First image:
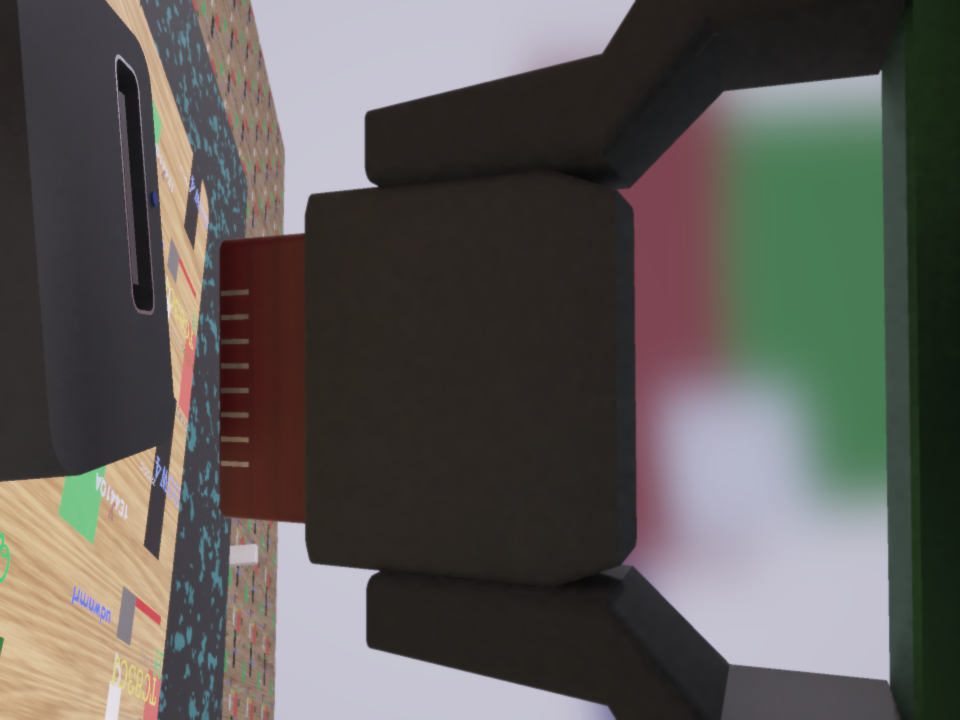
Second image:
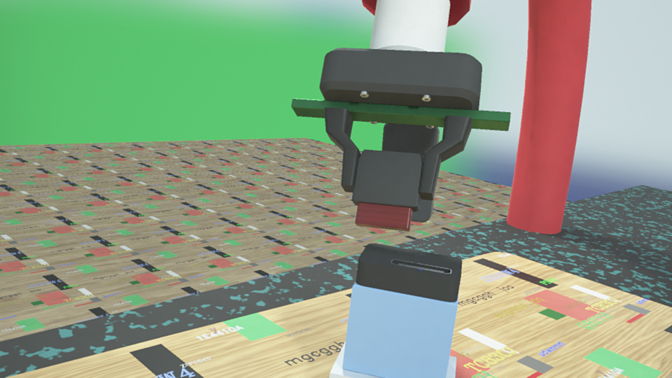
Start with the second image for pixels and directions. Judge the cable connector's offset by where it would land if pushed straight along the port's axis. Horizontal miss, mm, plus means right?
-23.1 mm

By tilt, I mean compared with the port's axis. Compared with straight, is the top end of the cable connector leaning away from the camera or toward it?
Away

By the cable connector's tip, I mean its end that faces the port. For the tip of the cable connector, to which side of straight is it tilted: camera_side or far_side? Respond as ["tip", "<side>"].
["tip", "camera_side"]

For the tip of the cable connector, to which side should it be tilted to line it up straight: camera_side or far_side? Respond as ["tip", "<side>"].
["tip", "far_side"]

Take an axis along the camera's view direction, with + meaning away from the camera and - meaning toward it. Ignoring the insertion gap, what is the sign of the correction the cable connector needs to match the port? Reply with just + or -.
-
